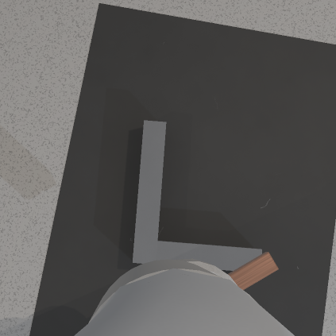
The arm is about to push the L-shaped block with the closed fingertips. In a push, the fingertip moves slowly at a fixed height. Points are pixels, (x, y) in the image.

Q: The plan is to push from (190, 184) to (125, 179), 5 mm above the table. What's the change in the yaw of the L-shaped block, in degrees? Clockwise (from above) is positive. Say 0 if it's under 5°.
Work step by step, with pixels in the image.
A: In the image, it goes mostly left.
The center of mass is at (173, 218).
The push's line passes above the center of mass.
Pushing left, above the center of mass, turns it counterclockwise.
Answer: -28
